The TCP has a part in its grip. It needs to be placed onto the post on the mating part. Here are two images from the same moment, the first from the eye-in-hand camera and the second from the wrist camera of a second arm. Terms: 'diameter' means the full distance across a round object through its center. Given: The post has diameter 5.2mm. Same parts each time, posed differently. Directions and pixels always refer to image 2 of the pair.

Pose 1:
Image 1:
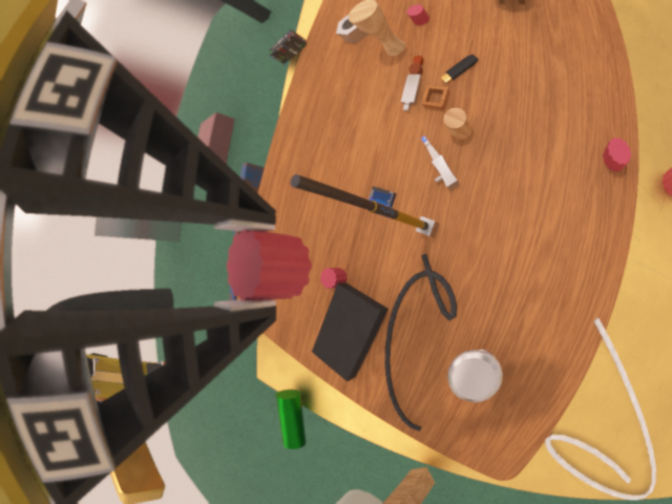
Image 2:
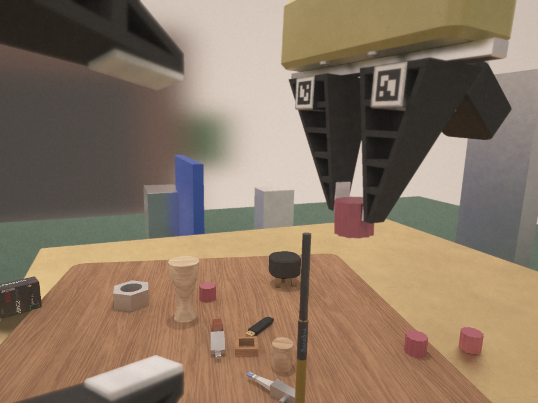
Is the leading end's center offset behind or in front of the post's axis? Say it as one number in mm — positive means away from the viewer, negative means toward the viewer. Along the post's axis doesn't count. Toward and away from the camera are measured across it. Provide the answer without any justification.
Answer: -21
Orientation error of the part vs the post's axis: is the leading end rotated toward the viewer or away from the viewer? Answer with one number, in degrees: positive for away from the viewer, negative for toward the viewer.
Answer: 0
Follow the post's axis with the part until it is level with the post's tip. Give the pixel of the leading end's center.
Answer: (352, 247)
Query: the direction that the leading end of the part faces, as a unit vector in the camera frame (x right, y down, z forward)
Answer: [0.02, 0.98, 0.19]

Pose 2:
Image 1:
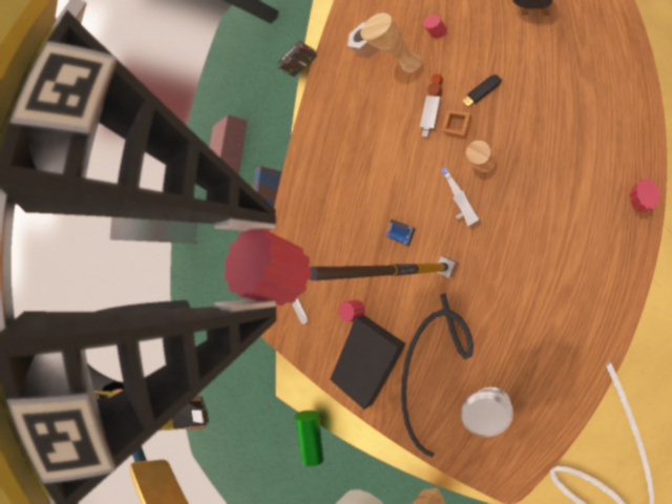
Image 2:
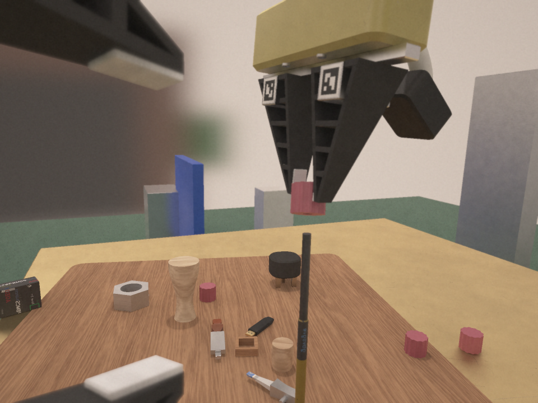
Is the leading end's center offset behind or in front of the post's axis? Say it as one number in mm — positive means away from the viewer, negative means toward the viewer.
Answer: 0
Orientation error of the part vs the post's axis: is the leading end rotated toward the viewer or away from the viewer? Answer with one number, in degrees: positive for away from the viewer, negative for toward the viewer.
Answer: -18
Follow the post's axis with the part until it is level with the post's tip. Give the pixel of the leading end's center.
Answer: (306, 233)
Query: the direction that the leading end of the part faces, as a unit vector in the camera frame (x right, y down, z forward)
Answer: [-0.06, 0.99, -0.12]
